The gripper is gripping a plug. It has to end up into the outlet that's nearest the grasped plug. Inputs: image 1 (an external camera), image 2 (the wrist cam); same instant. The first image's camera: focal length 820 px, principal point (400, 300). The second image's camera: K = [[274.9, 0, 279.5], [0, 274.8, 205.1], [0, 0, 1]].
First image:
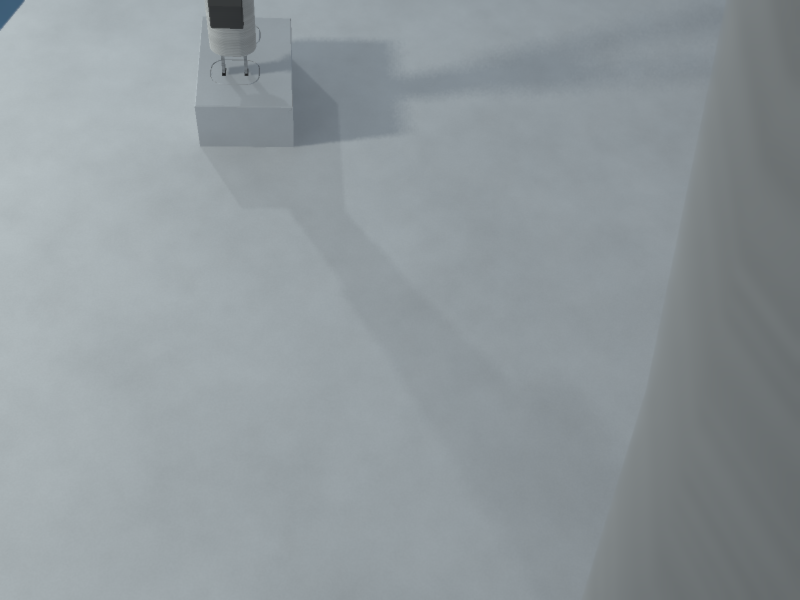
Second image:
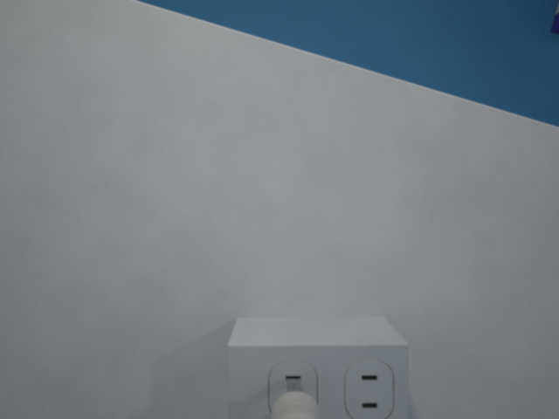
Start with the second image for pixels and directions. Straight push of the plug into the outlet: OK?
Yes. It's lined up and straight, so push it straight in.

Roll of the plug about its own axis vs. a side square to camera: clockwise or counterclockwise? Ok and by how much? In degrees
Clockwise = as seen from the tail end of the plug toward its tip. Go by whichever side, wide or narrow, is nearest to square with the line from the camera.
Clockwise, 4°

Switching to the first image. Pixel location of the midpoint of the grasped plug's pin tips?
(235, 70)

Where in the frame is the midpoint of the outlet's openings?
(235, 72)

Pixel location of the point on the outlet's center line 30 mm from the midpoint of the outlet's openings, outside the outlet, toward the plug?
(231, 28)

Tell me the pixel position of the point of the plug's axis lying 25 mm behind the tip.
(232, 33)

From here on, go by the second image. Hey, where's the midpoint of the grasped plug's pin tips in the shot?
(293, 394)

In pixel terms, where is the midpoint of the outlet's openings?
(293, 392)

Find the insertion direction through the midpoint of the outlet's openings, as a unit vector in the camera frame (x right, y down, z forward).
[-0.01, 0.00, 1.00]

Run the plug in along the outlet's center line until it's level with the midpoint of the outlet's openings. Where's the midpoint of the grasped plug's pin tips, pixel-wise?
(293, 392)

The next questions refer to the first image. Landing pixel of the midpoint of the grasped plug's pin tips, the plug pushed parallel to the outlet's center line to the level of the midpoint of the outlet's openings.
(235, 72)
